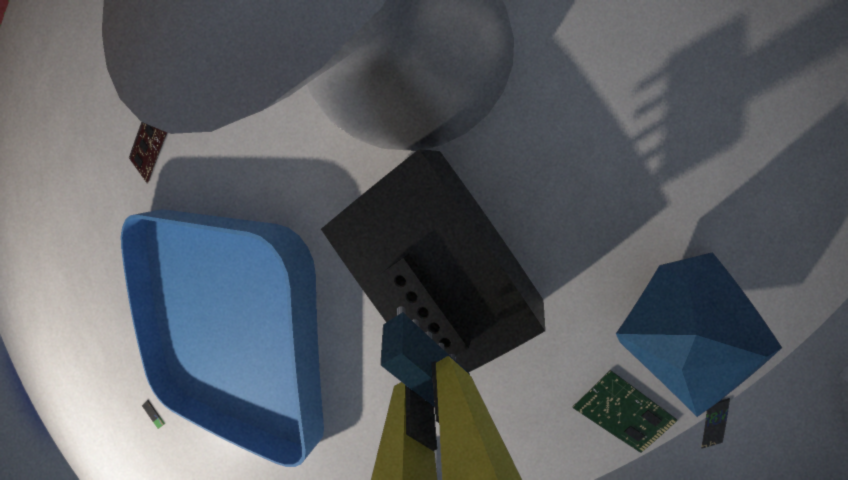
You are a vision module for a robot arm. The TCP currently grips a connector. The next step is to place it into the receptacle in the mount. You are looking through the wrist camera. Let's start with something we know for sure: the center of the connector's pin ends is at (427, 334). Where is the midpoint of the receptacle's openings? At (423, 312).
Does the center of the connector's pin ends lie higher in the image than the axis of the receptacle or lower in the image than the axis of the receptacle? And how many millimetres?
4.8 mm lower

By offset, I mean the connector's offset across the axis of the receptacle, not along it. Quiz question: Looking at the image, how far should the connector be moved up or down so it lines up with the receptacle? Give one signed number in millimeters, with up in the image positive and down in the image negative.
+4.8 mm

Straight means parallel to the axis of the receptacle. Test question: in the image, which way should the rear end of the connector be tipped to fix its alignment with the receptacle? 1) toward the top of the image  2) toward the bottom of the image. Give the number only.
1

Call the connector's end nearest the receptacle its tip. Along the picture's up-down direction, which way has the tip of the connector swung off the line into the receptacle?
Upward
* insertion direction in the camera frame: [0.27, -0.19, 0.94]
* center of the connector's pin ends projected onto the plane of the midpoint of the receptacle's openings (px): (434, 324)
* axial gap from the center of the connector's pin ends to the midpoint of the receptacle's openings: 9.9 mm

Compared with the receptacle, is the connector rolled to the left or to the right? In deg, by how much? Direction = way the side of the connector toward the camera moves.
1° right
